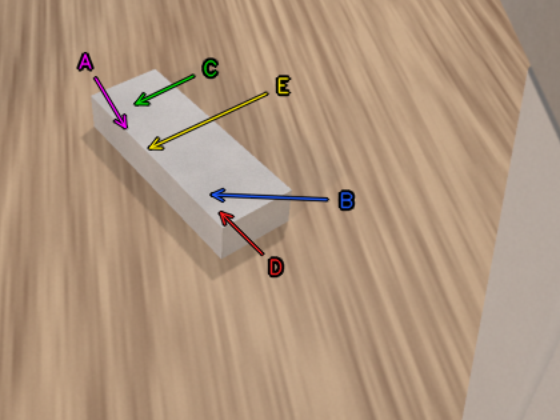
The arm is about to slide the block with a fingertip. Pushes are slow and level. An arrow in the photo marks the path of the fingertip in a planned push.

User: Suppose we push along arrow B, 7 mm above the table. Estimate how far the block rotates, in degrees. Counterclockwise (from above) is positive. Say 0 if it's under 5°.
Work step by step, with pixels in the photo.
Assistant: The push goes from (326, 199) to (212, 194).
In the photo, it goes mostly left.
The center of mass is at (185, 155). Projected to the push's height, it's at (185, 160).
The push's line passes below the center of mass.
Pushing left, below the center of mass, turns it clockwise.
Answer: -30
